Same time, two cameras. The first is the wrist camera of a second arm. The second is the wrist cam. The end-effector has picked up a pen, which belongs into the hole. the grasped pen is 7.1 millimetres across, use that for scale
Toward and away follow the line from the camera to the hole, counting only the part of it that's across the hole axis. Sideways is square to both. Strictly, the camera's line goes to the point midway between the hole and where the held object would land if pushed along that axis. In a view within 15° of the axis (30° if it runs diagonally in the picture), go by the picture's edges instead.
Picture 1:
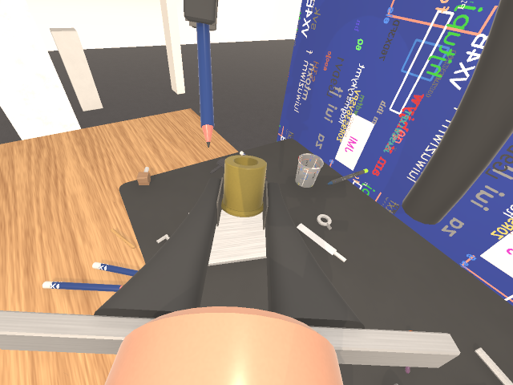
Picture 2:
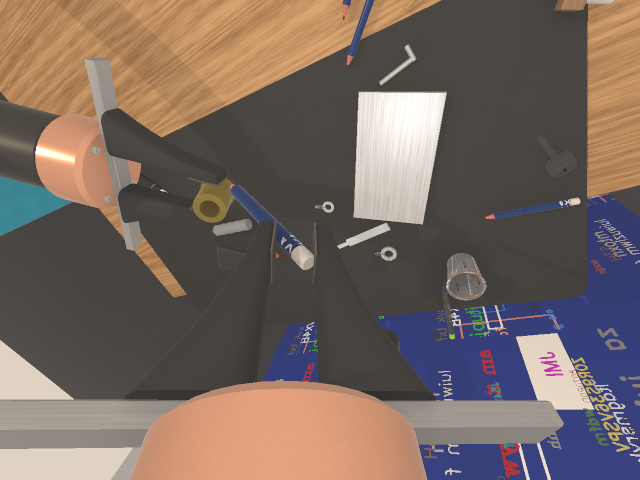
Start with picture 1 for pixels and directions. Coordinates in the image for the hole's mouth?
(246, 161)
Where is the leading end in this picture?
(208, 147)
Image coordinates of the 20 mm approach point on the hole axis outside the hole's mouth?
(249, 119)
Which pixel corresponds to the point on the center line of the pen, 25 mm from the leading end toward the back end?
(206, 101)
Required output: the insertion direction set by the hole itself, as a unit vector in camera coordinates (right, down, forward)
[-0.09, 0.90, 0.43]
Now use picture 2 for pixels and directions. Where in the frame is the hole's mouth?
(209, 209)
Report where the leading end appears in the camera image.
(230, 184)
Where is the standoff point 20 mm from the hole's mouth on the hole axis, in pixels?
(200, 226)
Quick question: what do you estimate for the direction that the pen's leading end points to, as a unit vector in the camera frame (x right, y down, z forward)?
[-0.54, -0.47, 0.70]
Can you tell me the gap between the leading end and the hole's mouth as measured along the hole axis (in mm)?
1.7
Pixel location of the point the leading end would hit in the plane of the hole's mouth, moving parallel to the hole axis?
(230, 182)
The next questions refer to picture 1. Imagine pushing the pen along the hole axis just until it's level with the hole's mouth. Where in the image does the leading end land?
(208, 150)
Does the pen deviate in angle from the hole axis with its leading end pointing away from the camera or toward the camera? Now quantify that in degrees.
30° toward
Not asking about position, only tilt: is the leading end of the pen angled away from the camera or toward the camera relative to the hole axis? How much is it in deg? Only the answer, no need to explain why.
30° toward
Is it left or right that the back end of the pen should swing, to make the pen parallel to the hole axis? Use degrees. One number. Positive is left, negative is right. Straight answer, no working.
-5
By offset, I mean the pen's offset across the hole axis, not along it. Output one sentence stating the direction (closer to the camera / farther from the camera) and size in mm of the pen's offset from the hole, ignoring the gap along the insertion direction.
The pen is 14.2 mm farther from the camera.
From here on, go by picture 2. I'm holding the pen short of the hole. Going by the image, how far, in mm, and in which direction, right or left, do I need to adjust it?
4.5 mm, left
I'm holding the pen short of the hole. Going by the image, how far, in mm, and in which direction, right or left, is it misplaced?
4.5 mm, right
